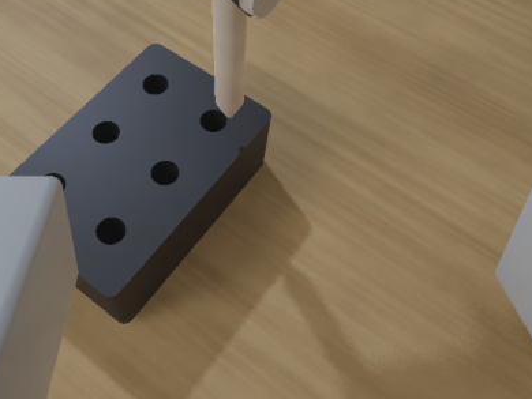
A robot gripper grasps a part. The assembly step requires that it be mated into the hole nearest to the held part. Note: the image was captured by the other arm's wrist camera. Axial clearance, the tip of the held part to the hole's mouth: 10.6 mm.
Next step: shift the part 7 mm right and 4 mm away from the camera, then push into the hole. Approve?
No. That move goes the wrong way. Move the part 7 mm left and 4 mm away from the camera. Then push it straight in.
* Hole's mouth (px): [213, 120]
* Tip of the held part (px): [229, 115]
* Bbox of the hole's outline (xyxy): [199, 109, 227, 132]
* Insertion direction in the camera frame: [0.01, 0.47, 0.88]
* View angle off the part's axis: 37 degrees
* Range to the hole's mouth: 23.7 cm
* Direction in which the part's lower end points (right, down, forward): [0.04, 0.50, 0.87]
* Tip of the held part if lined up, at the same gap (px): [213, 105]
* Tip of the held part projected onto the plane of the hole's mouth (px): [228, 129]
